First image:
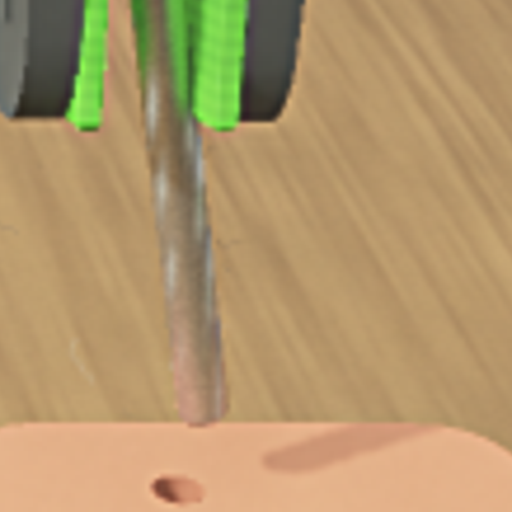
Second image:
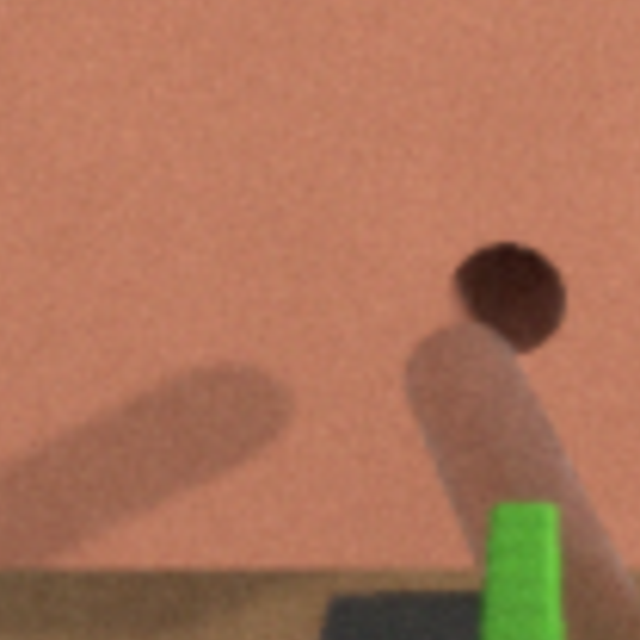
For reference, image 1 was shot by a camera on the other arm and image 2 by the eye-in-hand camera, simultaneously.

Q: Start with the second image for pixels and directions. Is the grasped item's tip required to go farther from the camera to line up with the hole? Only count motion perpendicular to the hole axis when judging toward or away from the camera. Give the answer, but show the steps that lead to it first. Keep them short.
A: The second image: tip at (458, 370), hole at (507, 299)
The first image: tip at (204, 417), hole at (178, 489)
Let g be the gap along the axis, d the offset away from the second image's camera, and s the offset to the right in the second image
s ≈ -1.5 mm
In the second image it looks 3.4 mm out along the axis: 0.33 g + 0.94 d + 0.02 s = 3.4
In the first image it looks 7.1 mm out along the axis: 0.87 g + 0.49 d - 0.05 s = 7.1
Solving: g = 7.5 mm, d = 1.0 mm
Answer: no
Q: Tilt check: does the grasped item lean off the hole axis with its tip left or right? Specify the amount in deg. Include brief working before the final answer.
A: Tip at (458, 370)
20 mm back along its center line: (549, 567)
If it were straight, that would be at (419, 558)
The difference has a component of 130.4 px right
At about 26.84 px/mm, that's 130.4 / 26.84 = 4.9 mm
Its rear end leans asin(4.9 / 20) = 14° that way, so its tip points left
Answer: left, 14°
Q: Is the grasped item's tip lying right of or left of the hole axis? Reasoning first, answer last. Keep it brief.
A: Tip at (458, 370), hole at (507, 299)
Gap along the axis ≈ 7.6 mm
Pushed straight in, it lands at (470, 313)
Its miss has a component of 33.6 px left
Scale that way ≈ 22.01 px/mm
Offset = 33.6 / 22.01 = 1.5 mm
Answer: left
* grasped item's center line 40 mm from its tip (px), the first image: (159, 15)
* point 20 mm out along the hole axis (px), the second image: (477, 464)
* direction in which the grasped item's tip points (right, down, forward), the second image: [-0.32, -0.30, 0.90]
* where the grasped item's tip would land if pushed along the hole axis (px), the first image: (193, 486)
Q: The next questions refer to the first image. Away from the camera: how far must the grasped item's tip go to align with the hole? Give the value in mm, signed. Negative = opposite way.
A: -1.1
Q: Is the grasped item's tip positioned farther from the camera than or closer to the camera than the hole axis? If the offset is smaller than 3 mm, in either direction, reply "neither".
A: neither
